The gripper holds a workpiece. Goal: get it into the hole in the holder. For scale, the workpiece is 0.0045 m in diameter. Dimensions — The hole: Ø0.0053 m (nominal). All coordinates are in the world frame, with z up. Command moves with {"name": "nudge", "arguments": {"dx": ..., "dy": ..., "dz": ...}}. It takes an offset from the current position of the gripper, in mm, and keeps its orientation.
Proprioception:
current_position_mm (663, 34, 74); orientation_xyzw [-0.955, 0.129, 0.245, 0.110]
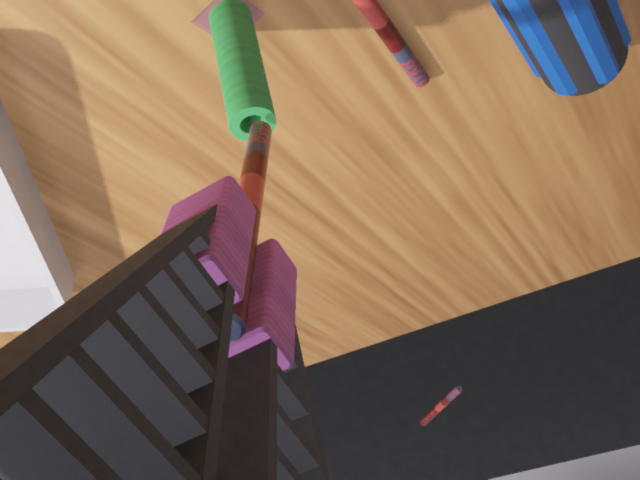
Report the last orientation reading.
[-0.955, 0.129, 0.245, 0.110]
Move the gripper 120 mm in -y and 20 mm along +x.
{"name": "nudge", "arguments": {"dx": 20, "dy": -120, "dz": 0}}
